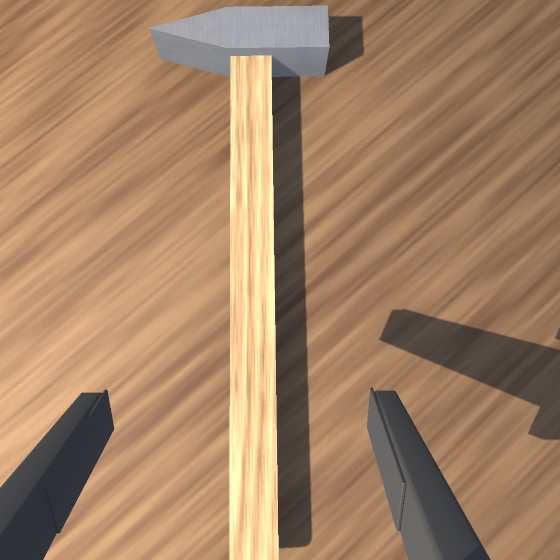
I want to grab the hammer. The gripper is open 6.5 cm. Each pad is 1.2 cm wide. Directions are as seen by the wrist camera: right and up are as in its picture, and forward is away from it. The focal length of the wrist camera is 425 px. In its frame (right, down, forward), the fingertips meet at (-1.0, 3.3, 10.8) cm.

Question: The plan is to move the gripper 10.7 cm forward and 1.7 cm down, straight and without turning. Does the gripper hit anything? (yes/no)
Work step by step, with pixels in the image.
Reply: Path of the gripper's tip: (239, 408) to (259, 378)
Height above the table: 10.4 cm to -0.5 cm
After 10.1 cm, a finger hits the table at (325, 388).
Answer: yes
